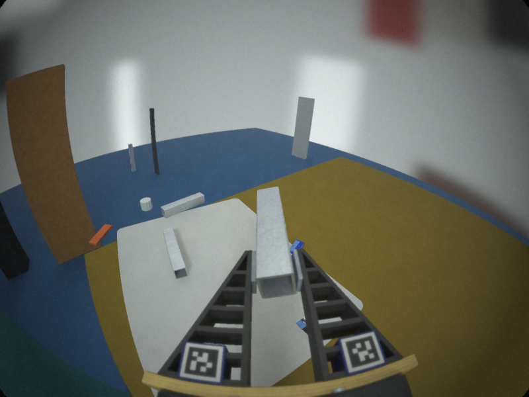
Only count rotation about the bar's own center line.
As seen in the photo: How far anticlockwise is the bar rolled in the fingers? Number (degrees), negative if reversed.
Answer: +10

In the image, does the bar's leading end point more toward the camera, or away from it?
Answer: Away

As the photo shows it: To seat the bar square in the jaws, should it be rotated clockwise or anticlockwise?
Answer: Clockwise
